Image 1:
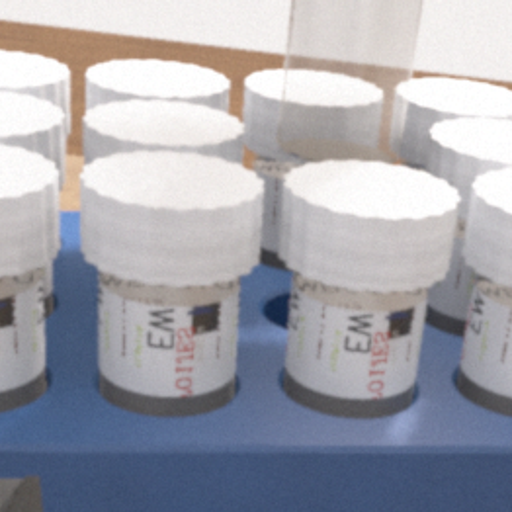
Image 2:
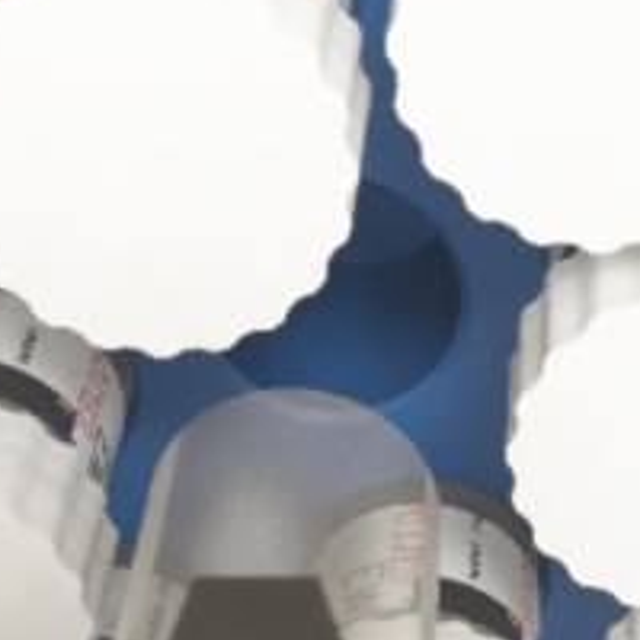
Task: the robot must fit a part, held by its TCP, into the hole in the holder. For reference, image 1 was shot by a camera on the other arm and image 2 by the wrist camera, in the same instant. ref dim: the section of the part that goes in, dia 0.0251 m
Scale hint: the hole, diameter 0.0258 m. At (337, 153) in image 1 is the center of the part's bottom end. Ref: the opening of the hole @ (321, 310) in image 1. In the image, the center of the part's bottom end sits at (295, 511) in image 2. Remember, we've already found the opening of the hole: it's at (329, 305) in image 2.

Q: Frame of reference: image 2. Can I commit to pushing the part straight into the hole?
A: No. Swing the part's rear end 3° away from the camera, pivoting on its tip. Then push it straight in.
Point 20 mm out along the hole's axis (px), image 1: (330, 222)
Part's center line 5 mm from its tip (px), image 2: (290, 543)
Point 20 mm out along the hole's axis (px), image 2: (311, 417)
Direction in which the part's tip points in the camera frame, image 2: [0.09, -0.66, 0.75]
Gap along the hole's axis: 34.8 mm
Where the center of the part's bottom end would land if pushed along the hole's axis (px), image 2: (329, 304)
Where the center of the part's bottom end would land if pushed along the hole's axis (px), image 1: (321, 310)
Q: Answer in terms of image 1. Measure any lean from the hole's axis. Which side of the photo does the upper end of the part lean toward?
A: The right.
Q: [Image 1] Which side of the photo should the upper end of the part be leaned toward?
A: The left.
